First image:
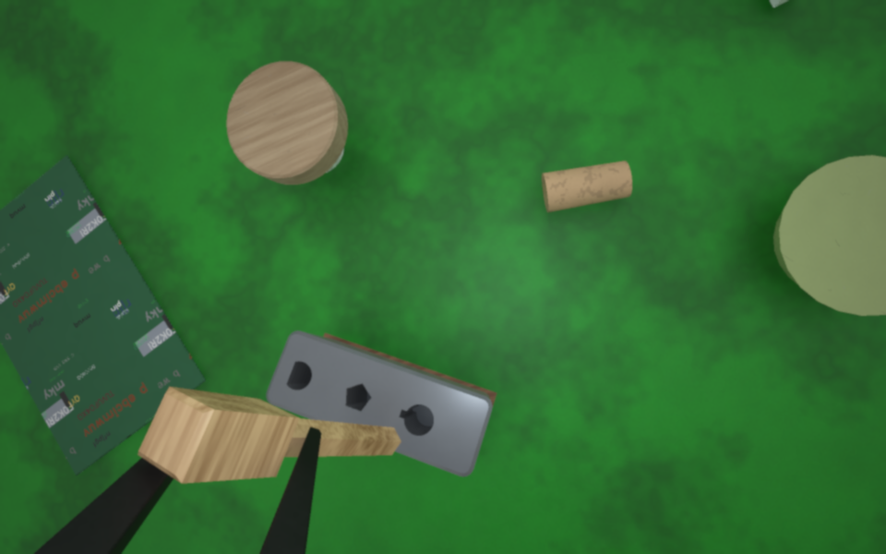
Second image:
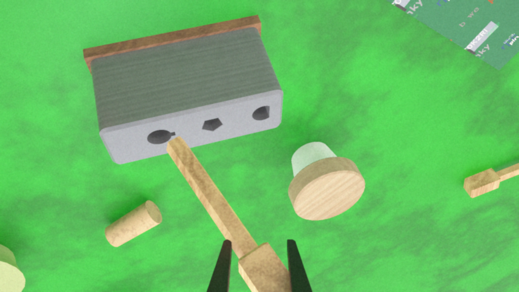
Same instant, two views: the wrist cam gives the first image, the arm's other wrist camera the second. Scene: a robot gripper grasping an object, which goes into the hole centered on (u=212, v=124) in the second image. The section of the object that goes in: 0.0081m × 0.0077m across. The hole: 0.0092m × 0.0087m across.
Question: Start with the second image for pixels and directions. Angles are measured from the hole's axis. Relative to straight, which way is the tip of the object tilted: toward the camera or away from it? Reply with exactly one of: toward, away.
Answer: toward
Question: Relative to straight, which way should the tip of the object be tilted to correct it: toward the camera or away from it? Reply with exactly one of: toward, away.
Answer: away
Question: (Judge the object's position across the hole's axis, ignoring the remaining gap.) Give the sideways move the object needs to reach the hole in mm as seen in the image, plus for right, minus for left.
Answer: +16.5 mm
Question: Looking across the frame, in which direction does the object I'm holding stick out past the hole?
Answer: To the left.
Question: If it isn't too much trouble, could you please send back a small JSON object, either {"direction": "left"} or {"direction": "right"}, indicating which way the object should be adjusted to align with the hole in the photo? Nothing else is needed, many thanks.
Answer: {"direction": "right"}
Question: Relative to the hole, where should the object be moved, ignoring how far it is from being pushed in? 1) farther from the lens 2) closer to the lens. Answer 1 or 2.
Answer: 1
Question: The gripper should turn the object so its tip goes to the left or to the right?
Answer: So the tip goes to the right.
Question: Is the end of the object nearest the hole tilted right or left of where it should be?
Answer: left
